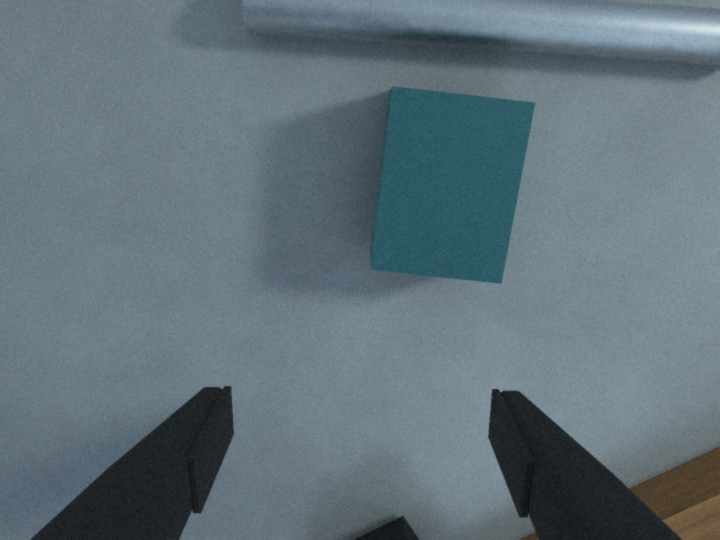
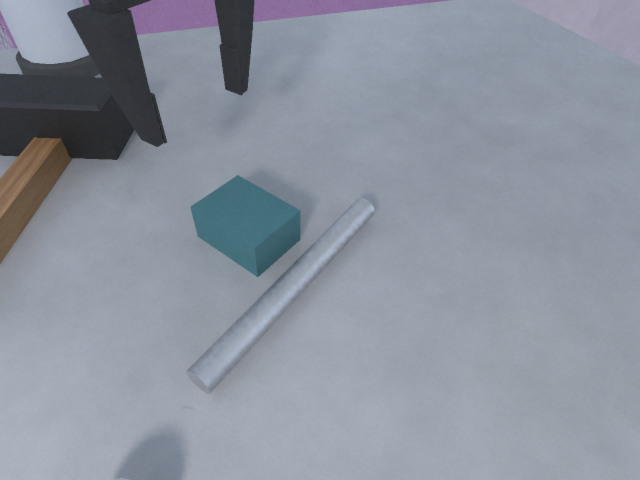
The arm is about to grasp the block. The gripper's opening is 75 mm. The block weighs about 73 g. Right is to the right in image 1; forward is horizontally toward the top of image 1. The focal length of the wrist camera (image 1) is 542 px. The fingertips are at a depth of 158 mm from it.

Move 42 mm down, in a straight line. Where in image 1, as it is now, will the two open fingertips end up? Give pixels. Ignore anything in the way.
(259, 350) and (463, 352)

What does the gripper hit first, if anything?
Nothing
